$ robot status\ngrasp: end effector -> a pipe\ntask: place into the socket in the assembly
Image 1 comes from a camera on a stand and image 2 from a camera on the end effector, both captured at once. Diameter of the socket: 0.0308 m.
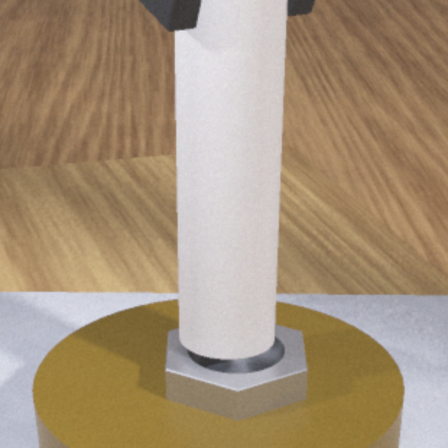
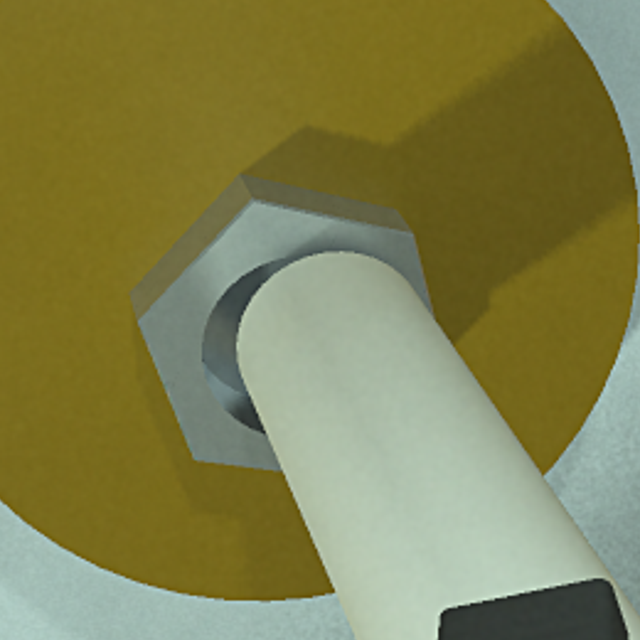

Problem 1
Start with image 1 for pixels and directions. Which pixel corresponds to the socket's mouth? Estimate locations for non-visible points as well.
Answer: (236, 349)

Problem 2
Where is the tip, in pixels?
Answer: (227, 337)

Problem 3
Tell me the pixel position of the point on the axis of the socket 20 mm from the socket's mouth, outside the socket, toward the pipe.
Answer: (236, 291)

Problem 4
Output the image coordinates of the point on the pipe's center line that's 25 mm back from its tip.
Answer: (227, 263)

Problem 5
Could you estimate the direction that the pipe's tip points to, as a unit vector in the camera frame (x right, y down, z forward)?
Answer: [-0.08, 0.84, 0.53]

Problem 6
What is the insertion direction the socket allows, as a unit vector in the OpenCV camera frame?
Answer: [-0.06, 0.83, 0.56]

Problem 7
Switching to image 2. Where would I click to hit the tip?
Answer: (334, 344)

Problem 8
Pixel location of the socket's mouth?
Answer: (302, 350)

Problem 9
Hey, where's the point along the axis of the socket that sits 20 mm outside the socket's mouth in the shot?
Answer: (330, 409)

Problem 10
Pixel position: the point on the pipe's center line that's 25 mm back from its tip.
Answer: (377, 422)

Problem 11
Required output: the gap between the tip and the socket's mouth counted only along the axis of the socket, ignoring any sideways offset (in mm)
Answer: 2.2

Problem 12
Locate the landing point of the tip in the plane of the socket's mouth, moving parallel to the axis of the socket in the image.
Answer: (330, 338)

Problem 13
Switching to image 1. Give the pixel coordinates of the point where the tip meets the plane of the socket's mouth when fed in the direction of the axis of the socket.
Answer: (227, 343)

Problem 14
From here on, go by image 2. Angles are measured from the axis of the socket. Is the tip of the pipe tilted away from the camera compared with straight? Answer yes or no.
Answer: no

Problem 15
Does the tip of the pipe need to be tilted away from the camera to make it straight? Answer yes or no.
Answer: yes

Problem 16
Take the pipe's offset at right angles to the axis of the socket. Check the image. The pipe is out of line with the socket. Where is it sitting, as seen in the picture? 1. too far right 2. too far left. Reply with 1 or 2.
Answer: 1

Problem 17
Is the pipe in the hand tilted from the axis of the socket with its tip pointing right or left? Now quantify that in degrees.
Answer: 1° left
